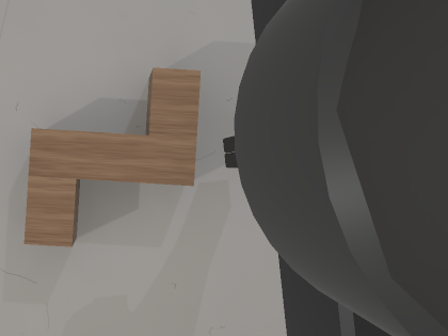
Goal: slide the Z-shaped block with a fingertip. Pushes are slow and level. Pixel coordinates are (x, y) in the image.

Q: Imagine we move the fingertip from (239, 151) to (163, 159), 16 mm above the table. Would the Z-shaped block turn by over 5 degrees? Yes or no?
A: No
